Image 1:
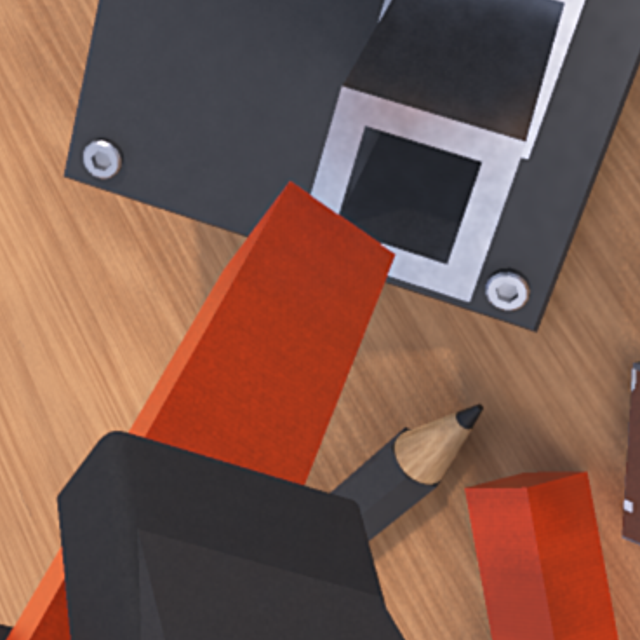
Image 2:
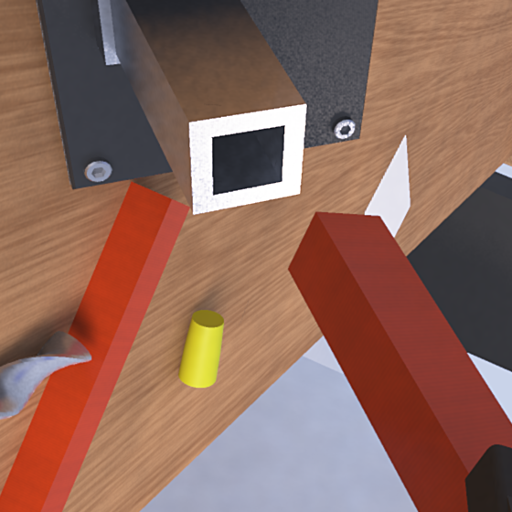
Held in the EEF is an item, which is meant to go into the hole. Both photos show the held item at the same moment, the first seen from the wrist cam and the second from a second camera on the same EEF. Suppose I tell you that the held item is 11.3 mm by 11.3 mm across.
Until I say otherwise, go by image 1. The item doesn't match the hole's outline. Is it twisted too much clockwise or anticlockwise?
clockwise

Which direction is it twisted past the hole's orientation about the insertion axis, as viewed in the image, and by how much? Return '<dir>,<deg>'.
clockwise,19

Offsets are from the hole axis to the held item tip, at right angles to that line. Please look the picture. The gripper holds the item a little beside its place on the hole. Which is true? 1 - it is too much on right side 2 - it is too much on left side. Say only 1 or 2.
2
